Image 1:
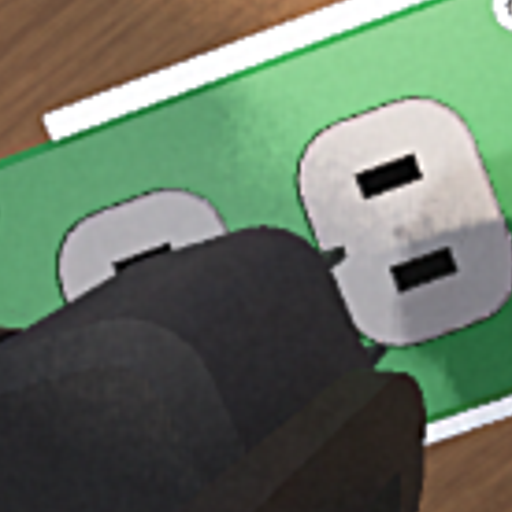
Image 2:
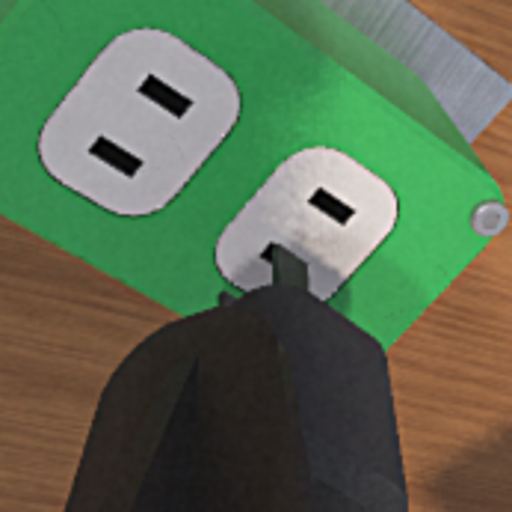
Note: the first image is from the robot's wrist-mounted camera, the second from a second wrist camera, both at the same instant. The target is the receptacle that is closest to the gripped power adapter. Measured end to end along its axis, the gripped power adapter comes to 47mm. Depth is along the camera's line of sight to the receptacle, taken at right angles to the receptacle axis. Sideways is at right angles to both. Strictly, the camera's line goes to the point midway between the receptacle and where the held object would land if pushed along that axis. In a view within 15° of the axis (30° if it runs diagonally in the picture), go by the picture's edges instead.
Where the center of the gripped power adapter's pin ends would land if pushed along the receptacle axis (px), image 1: (378, 287)
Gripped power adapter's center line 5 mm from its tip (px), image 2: (262, 300)
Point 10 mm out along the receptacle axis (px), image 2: (318, 268)
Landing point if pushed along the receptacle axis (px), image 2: (254, 243)
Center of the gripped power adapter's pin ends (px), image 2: (262, 278)
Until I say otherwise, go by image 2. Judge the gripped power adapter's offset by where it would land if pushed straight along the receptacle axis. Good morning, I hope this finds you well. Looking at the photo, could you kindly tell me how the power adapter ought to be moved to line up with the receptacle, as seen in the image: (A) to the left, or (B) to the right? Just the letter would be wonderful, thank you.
B
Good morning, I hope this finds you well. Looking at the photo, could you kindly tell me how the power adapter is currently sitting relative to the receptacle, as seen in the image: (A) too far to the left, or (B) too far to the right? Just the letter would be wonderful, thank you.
A
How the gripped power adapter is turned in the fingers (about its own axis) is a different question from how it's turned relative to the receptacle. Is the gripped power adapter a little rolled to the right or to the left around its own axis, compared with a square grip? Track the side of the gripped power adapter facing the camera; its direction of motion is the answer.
Left
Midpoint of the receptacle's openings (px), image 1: (406, 223)
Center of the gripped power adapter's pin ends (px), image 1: (343, 304)
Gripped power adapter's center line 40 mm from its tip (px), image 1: (149, 483)
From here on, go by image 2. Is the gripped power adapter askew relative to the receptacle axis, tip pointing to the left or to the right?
Right
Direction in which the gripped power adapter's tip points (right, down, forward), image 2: [-0.03, -0.49, 0.87]
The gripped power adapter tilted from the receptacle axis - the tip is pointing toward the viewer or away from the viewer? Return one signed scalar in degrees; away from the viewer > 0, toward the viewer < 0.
-4
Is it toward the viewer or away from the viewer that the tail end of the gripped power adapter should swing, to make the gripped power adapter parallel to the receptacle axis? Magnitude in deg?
Toward, 4°
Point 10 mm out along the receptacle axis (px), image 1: (372, 236)
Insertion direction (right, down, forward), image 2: [-0.17, -0.40, 0.90]
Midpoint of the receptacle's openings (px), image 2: (307, 233)
